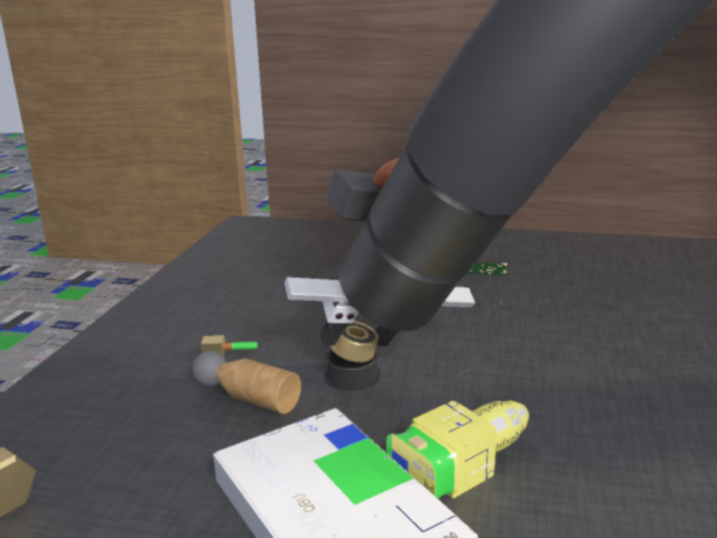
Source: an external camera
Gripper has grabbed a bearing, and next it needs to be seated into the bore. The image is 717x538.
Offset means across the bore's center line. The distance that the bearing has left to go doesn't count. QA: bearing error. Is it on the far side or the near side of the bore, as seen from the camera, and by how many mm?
Far side, 2.4 mm

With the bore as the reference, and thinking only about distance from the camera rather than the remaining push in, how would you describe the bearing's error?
Further from the camera than the target

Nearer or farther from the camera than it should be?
farther

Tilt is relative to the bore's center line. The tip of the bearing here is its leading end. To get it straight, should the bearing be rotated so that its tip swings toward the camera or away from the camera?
Toward the camera

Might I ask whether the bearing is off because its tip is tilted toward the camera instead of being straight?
No

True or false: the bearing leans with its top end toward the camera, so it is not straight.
True

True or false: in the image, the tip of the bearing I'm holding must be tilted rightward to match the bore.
True

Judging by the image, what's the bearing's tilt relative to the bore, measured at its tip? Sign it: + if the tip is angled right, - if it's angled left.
-16°
